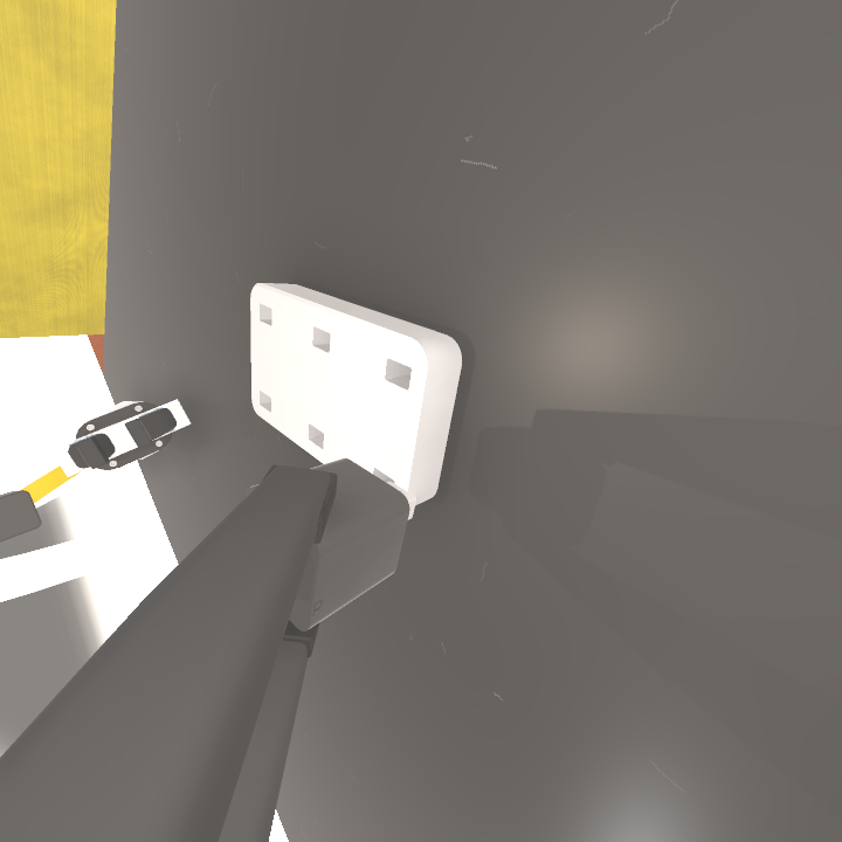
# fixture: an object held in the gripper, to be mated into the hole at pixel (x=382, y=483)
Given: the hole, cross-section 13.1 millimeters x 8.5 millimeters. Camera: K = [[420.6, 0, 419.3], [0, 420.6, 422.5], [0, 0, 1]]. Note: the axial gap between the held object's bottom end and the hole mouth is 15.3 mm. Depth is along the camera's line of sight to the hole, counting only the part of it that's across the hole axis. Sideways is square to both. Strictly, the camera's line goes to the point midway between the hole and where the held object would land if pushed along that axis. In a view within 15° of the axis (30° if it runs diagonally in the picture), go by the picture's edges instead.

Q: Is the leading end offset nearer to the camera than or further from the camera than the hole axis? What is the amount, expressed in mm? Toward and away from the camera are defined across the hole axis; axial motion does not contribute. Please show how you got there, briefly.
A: Leading end at x=401, y=499, hole at x=382, y=483
Gap along the axis ≈ 15.3 mm
Pushed straight in, it lands at x=431, y=485
Its miss has a component of 43.5 px nearer to the camera
Scale that way ≈ 1.66 px/mm
Offset = 43.5 / 1.66 = 26.2 mm
So: 26.2 mm nearer
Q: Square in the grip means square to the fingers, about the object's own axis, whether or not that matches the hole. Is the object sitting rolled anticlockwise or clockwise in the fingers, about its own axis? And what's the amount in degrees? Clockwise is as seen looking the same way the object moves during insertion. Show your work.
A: Across its leading end, its midline runs from x=388, y=490 to x=414, y=507
Square in the fingers, that would run from x=388, y=490 to x=414, y=507
So it's rolled about 0°
So: 0°
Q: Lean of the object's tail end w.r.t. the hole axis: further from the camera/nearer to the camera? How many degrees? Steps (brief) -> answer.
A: Leading end at x=401, y=499
30 mm back along its center line: x=332, y=531
If it were straight, that would be at x=327, y=532
The difference has a component of 5.0 px nearer to the camera
At about 1.74 px/mm, that's 5.0 / 1.74 = 2.9 mm
Its tail end leans asin(2.9 / 30) = 6° that way, so its leading end points further from the camera
So: 6° nearer
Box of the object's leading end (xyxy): [386, 481, 417, 517]
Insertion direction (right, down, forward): [0.68, -0.20, 0.70]
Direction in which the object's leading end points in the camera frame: [0.62, -0.17, 0.77]
